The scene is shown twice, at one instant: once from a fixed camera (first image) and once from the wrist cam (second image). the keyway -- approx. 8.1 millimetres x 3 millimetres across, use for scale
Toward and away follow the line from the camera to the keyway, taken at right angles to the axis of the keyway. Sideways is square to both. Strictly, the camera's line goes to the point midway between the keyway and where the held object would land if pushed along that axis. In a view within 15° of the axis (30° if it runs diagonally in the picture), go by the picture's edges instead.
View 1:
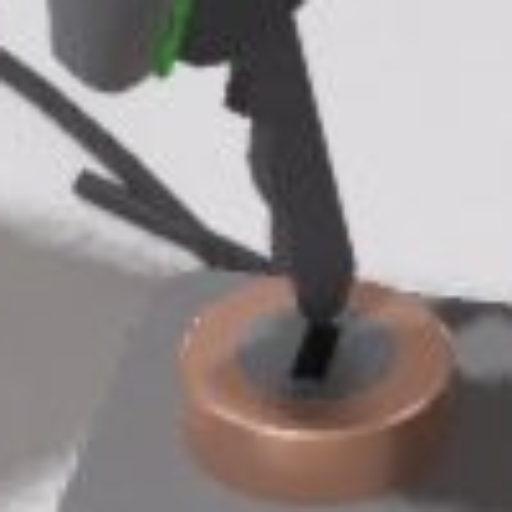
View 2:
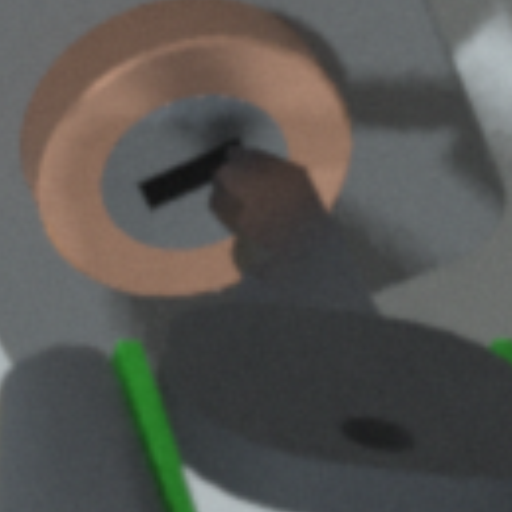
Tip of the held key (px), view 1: (321, 314)
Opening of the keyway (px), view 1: (316, 351)
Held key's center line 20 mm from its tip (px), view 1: (272, 122)
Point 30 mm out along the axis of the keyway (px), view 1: (312, 50)
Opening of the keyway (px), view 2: (193, 174)
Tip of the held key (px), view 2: (238, 163)
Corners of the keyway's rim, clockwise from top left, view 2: (135, 183), (239, 135), (253, 164), (149, 211)
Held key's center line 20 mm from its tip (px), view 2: (287, 273)
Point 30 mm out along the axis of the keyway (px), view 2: (317, 405)
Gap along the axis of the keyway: 1.5 mm
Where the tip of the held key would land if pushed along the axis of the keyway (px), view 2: (233, 153)
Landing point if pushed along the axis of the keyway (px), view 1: (321, 329)
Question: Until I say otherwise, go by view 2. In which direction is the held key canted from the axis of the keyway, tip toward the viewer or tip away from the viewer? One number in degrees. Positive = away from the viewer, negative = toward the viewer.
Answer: 11
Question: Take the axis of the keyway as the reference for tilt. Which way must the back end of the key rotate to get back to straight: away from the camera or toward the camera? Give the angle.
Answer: Away from the camera, 11°
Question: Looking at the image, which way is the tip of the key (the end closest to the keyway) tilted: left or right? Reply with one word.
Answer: right
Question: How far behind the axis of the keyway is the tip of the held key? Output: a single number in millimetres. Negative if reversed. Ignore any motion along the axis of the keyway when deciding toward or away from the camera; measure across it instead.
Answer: -0.1
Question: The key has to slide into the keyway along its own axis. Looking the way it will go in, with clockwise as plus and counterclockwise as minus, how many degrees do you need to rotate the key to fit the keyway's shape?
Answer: -33°
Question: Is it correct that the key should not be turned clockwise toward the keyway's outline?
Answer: Yes
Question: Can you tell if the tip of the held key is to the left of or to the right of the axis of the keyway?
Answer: Right
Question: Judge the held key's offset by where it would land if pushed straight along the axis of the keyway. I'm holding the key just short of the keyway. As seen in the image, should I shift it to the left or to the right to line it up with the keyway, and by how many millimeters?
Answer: To the left, 3.1 mm
